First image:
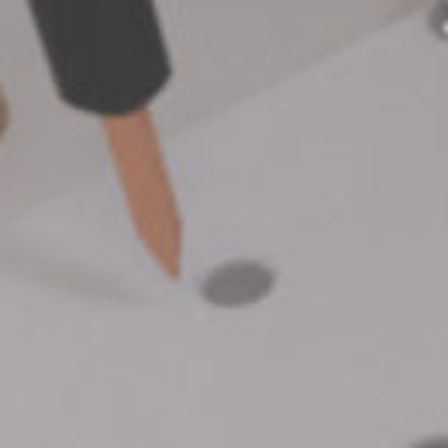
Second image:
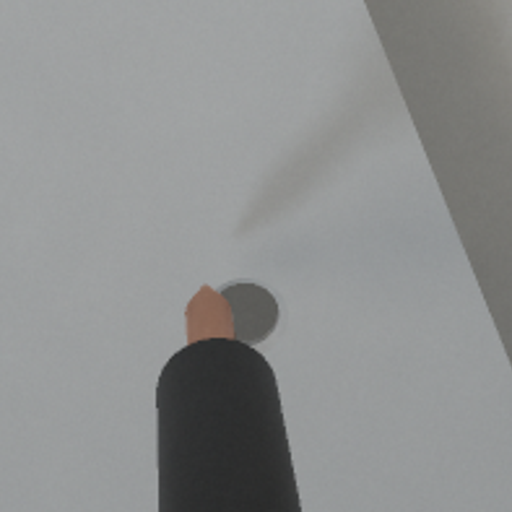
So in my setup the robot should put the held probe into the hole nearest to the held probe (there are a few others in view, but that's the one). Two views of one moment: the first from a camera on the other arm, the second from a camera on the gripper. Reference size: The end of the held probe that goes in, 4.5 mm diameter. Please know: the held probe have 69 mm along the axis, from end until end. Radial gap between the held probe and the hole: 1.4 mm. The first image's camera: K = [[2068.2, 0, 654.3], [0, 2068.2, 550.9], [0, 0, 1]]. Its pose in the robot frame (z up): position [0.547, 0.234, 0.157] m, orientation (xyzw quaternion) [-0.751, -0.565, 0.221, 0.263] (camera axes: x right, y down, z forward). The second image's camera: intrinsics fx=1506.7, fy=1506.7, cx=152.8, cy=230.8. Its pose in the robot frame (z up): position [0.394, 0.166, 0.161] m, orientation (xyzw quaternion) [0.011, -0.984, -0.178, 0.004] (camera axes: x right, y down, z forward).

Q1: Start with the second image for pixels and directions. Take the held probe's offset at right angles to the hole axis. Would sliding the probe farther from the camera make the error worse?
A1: No
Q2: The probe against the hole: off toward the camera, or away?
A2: toward the camera
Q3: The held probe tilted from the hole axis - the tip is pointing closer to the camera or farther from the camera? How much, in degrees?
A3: farther, 1°
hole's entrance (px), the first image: (235, 276)
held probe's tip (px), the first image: (174, 278)
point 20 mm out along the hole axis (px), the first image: (195, 119)
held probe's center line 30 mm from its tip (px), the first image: (97, 22)
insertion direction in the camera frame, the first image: [0.04, 0.64, 0.76]
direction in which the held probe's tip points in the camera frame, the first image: [0.05, 0.64, 0.76]
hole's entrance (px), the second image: (245, 318)
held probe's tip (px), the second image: (205, 287)
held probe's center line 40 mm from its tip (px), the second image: (226, 485)
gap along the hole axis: 5.3 mm
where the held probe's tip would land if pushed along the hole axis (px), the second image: (203, 267)
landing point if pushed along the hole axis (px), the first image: (185, 317)
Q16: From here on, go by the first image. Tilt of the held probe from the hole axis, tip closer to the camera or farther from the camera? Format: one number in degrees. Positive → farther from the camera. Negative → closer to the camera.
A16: 0
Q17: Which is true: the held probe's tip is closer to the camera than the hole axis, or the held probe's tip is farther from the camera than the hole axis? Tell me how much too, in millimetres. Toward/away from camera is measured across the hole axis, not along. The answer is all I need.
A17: closer, 4.3 mm
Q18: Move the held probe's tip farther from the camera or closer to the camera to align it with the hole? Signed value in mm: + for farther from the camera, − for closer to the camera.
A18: 4.3
